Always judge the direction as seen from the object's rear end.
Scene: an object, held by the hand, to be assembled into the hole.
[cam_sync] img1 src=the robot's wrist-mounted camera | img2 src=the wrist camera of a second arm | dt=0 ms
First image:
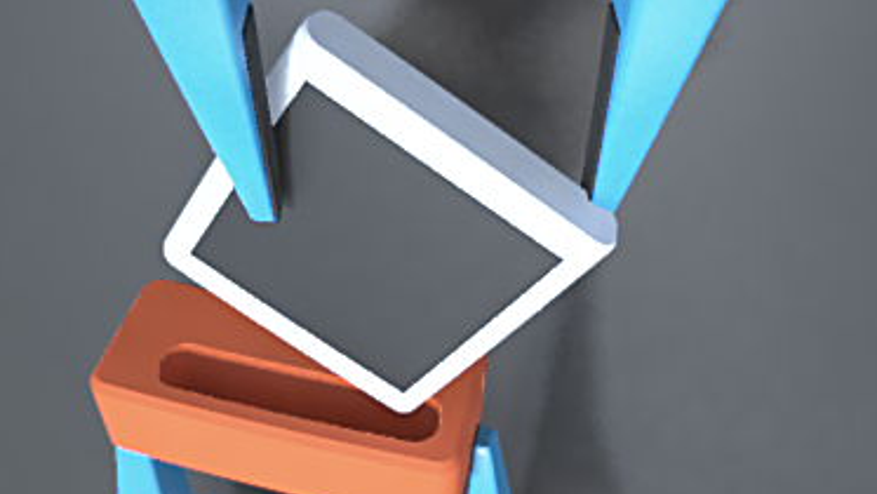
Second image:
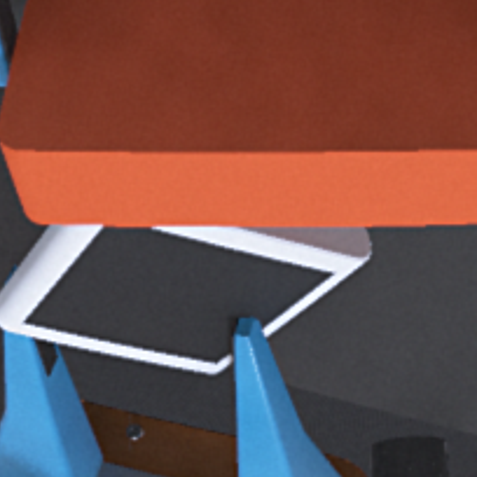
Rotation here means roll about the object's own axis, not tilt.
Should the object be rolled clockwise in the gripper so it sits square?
No

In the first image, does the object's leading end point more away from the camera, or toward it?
Away
